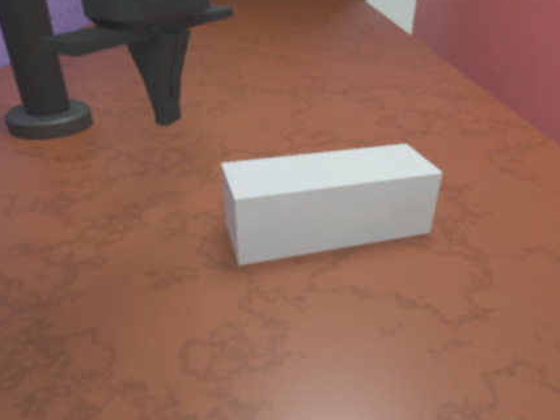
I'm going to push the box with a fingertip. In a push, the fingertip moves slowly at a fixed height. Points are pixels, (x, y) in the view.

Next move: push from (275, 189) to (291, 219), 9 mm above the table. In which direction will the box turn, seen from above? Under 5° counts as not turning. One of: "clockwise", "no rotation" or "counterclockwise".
counterclockwise
